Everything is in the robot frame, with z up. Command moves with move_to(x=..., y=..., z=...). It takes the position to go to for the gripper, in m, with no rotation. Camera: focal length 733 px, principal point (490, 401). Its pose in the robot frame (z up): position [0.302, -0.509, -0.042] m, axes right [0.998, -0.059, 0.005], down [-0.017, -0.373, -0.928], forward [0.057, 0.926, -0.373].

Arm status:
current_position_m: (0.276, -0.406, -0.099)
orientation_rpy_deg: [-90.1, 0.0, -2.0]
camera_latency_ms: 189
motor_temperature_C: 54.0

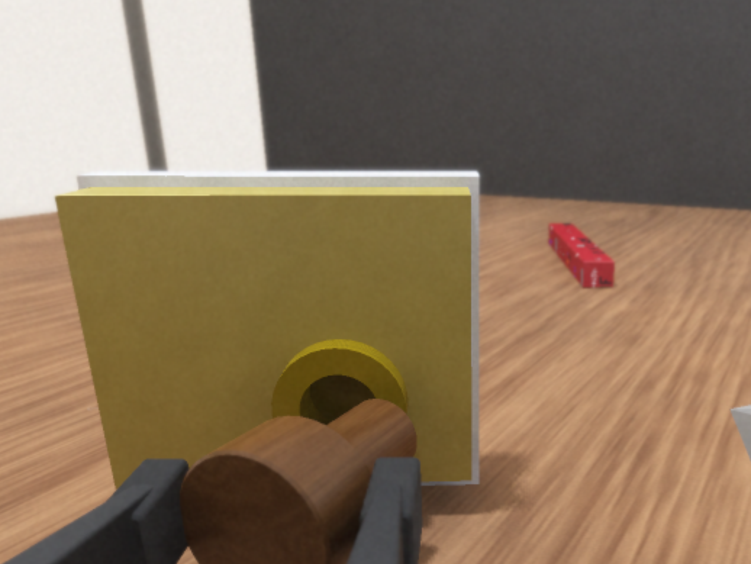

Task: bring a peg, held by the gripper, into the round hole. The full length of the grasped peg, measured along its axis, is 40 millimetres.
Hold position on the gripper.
move_to(x=0.276, y=-0.406, z=-0.099)
